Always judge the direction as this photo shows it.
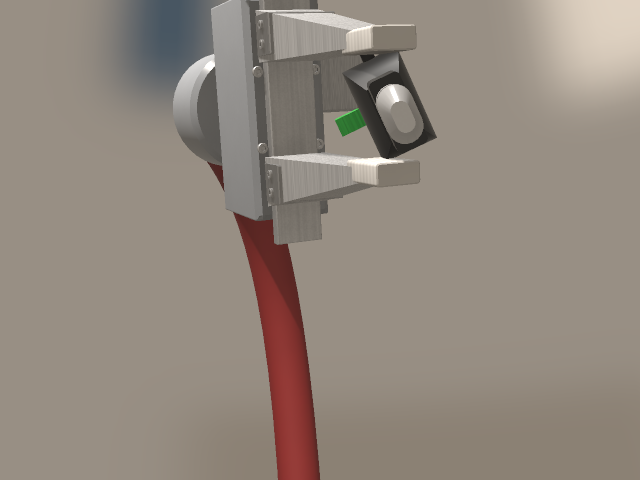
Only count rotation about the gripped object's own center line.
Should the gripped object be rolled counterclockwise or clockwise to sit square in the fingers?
Clockwise
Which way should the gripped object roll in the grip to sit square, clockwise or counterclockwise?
Clockwise
